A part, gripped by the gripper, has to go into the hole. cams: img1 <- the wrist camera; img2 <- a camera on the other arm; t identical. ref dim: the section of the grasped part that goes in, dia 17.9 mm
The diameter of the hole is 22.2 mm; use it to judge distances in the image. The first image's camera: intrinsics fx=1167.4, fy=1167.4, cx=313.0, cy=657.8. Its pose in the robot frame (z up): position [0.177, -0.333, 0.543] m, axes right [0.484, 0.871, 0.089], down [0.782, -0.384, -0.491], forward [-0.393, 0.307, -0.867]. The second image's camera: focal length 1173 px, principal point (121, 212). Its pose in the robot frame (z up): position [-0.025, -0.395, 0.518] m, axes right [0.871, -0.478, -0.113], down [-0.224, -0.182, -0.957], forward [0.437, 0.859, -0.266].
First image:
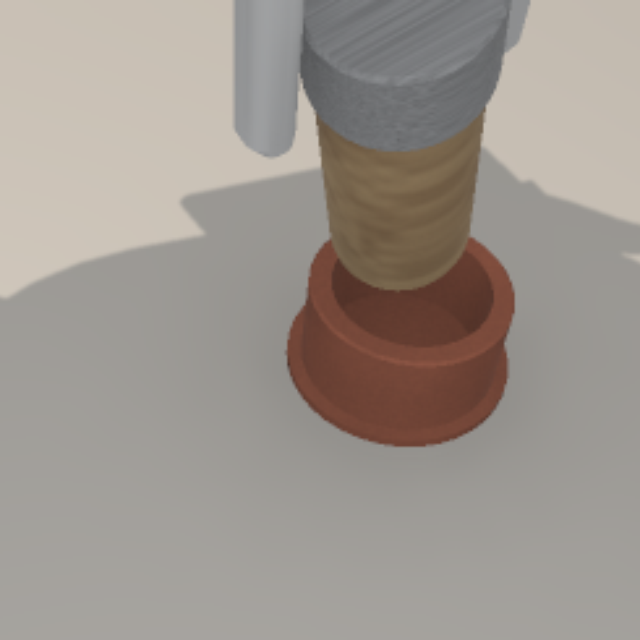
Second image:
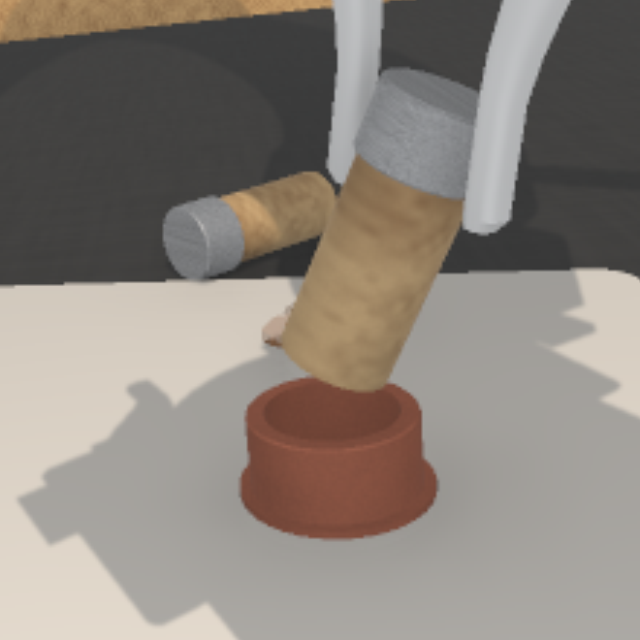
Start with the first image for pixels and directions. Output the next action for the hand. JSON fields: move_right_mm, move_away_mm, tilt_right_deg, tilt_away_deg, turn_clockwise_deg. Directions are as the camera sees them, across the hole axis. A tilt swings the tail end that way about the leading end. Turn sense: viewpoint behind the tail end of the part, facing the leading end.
{"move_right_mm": 3.3, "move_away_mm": 1.1, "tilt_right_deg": 5, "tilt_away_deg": 24, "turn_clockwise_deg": 0}

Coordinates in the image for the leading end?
(399, 223)

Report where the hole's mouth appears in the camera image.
(412, 286)

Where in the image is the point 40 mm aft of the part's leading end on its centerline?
(400, 17)

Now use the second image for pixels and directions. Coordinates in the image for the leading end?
(334, 357)

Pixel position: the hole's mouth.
(331, 409)

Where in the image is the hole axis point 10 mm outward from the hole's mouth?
(327, 352)

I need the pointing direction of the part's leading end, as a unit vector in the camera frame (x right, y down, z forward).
[-0.29, 0.87, 0.40]

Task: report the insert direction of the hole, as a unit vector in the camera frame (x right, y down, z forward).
[0.11, 0.96, 0.27]

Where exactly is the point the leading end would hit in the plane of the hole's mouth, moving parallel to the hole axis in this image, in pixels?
(338, 418)

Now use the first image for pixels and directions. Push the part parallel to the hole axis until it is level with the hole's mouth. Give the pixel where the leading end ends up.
(387, 287)

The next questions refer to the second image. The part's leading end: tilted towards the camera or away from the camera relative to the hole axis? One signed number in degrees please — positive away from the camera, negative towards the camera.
6
